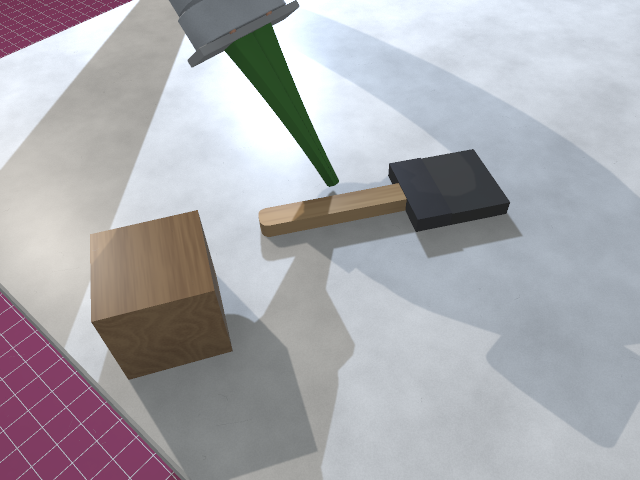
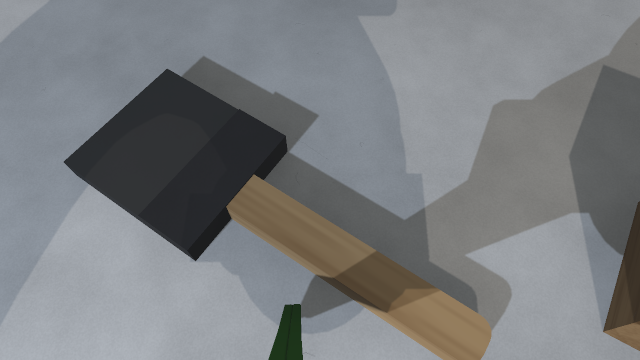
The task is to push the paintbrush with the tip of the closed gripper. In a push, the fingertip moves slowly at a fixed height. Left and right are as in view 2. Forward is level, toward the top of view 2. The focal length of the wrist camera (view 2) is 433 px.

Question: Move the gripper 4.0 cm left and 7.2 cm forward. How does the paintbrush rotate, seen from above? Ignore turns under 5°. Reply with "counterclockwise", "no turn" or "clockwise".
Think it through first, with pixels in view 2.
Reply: The push goes from [293, 314] to [210, 149].
In view 2, it goes mostly up.
The center of mass is at [234, 191].
The push's line passes through the center of mass.
Pushing up, through the center of mass, slides it with almost no turn.
Answer: no turn
